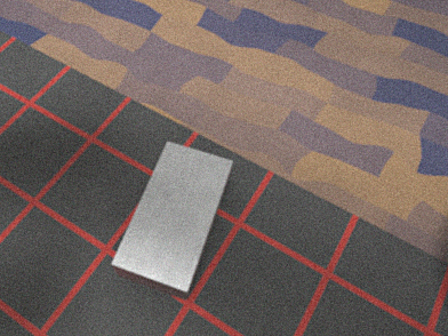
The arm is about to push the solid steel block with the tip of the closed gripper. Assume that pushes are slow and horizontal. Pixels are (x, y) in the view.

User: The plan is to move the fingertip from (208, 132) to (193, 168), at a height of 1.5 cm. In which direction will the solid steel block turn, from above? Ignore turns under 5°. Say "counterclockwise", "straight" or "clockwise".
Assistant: straight
